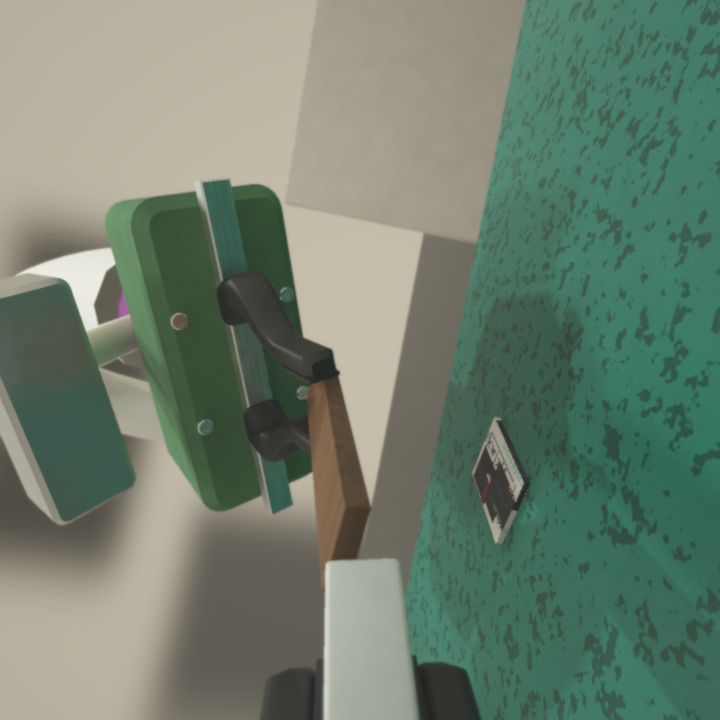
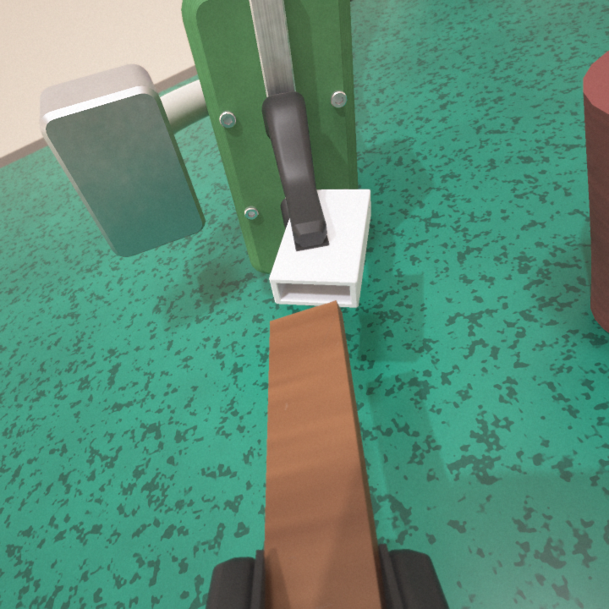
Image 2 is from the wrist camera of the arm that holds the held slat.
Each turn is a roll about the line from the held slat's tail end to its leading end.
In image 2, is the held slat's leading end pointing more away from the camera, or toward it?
away
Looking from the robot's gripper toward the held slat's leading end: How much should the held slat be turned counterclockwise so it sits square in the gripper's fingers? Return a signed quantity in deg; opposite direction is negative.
-20.6
